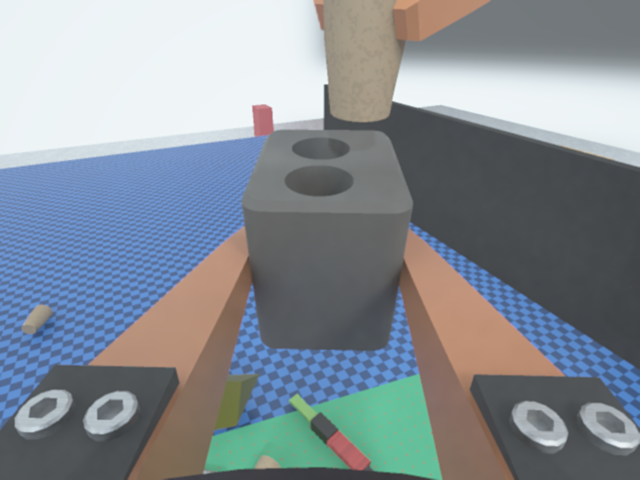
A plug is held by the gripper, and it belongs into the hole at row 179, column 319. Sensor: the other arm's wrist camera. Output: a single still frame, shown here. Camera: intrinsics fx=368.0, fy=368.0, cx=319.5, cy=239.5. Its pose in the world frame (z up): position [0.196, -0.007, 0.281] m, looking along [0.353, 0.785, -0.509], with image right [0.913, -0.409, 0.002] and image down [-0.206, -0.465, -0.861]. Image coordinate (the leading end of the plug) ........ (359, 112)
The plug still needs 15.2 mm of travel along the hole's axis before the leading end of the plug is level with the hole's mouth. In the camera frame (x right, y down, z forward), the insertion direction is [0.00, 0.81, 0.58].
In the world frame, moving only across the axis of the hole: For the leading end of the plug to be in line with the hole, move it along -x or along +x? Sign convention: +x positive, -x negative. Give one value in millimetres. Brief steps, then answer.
Move right ≈ -8.9 mm, along [0.89, -0.46, -0.01]
Move to the far side ≈ -3.5 mm, along [0.46, 0.89, 0.09]
x: -8.9 × 0.89 + -3.5 × 0.46 = -9.5 mm
=> -9.5

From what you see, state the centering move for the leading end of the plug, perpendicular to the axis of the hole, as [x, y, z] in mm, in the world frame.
[-9.5, 0.9, -0.2]

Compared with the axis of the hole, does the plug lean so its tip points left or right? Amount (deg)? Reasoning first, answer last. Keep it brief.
Tip at (359, 112)
20 mm back along its center line: (366, 7)
If it were straight, that would be at (366, 7)
The difference has a component of 0.0 px left
At about 5.18 px/mm, that's 0.0 / 5.18 = 0.0 mm
Its tail end leans asin(0.0 / 20) = 0° that way
=> 0 deg

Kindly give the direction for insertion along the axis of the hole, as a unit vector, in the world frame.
[0.03, 0.08, -1.00]

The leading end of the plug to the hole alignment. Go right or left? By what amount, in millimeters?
8.9 mm left

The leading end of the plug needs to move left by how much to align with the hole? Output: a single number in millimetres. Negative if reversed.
8.9

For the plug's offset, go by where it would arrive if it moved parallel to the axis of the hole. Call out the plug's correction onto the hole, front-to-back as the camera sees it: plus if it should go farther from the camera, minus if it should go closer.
-3.5 mm

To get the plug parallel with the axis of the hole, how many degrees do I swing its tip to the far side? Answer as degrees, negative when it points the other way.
0

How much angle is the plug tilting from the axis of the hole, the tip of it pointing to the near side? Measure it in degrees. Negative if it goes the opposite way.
0
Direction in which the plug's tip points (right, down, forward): [0.00, 0.81, 0.58]
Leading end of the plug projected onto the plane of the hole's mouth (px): (355, 174)
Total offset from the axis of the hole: 9.6 mm
